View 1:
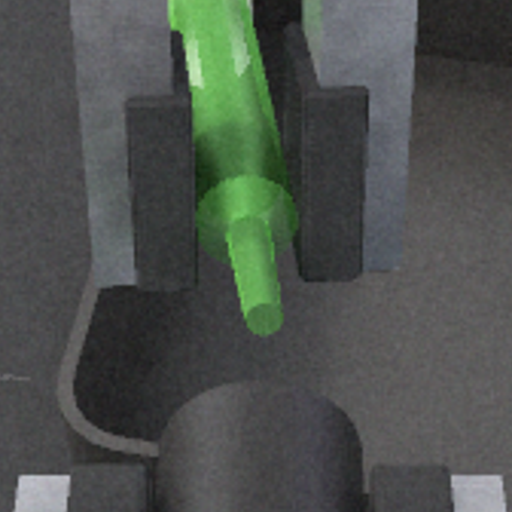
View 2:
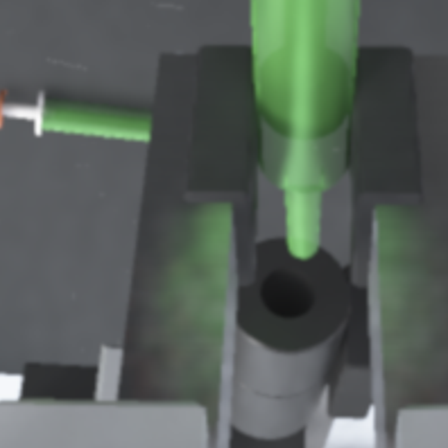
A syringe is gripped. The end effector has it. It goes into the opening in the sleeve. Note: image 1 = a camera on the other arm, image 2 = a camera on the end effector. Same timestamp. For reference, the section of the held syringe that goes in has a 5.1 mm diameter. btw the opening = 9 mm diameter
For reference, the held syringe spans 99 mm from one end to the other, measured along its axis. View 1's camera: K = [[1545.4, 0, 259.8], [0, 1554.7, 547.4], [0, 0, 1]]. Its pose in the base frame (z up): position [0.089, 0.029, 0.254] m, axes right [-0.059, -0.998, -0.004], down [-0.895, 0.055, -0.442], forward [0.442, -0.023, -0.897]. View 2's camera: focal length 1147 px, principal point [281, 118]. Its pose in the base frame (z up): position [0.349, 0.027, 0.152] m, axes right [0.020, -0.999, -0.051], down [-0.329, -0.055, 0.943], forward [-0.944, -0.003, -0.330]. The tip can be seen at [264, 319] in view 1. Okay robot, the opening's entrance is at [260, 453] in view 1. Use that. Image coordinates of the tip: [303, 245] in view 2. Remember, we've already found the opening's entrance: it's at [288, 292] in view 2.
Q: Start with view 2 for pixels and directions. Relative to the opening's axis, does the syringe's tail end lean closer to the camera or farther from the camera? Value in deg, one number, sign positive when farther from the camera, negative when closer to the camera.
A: 5

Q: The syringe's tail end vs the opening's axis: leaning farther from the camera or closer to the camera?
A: Farther

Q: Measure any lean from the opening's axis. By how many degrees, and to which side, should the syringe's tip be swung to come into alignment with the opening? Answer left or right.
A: 7 degrees, left

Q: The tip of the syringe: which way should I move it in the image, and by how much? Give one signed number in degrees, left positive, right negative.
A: 7°

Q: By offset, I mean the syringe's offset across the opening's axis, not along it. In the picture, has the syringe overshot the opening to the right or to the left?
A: It has overshot to the right.

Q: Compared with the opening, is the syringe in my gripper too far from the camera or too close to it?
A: It's too close to the camera.
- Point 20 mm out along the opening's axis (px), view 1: [260, 324]
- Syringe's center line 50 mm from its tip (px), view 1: [225, 108]
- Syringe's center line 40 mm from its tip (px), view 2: [304, 54]
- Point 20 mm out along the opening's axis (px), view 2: [301, 233]
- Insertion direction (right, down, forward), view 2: [-0.09, 0.56, 0.82]
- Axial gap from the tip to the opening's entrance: 19.0 mm
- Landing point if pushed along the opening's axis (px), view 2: [290, 301]
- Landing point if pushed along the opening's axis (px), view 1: [264, 442]

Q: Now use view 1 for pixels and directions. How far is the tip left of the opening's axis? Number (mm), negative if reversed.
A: -0.4
